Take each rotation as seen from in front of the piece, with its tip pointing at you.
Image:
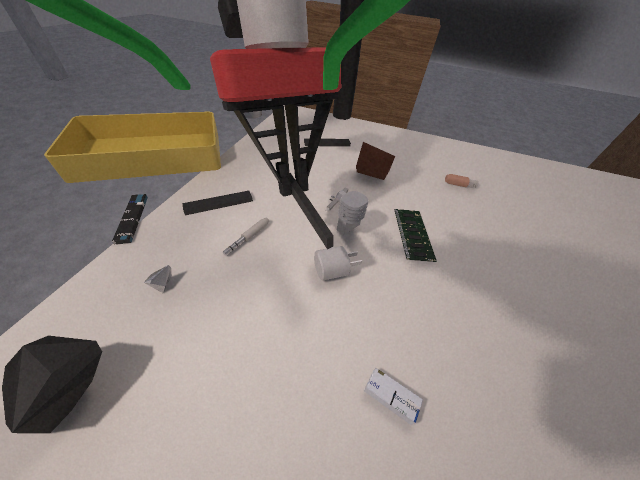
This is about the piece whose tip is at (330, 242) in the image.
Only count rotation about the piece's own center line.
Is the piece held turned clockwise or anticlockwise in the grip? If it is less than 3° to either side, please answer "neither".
anticlockwise
